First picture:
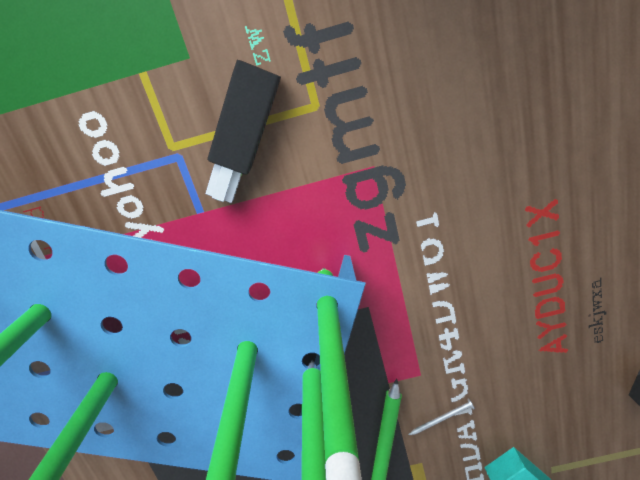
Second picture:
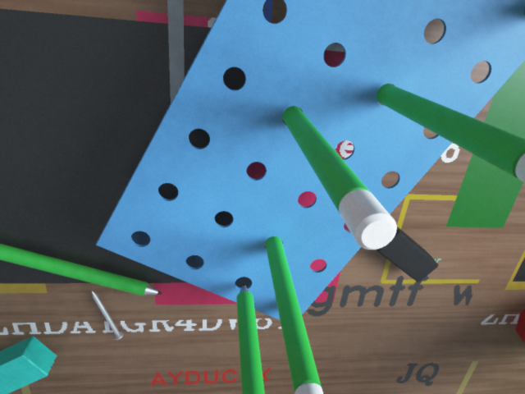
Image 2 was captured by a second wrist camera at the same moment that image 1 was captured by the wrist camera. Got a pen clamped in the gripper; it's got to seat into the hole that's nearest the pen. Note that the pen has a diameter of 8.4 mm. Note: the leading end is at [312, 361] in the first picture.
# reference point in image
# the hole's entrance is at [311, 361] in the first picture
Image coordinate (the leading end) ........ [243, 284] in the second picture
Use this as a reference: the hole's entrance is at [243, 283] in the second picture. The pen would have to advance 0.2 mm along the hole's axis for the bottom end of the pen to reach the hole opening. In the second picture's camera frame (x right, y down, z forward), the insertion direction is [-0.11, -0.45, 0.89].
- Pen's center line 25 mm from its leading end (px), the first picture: [313, 401]
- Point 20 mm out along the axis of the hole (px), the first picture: [312, 392]
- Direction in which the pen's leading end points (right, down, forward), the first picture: [-0.03, -0.36, 0.93]
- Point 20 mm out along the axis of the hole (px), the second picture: [245, 311]
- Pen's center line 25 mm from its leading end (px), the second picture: [246, 320]
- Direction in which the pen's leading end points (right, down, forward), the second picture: [-0.11, -0.45, 0.89]
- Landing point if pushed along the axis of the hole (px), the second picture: [243, 283]
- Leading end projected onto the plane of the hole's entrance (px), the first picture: [312, 360]
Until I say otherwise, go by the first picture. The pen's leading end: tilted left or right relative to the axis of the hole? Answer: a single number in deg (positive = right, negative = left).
0
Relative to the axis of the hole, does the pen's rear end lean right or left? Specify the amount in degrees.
0°
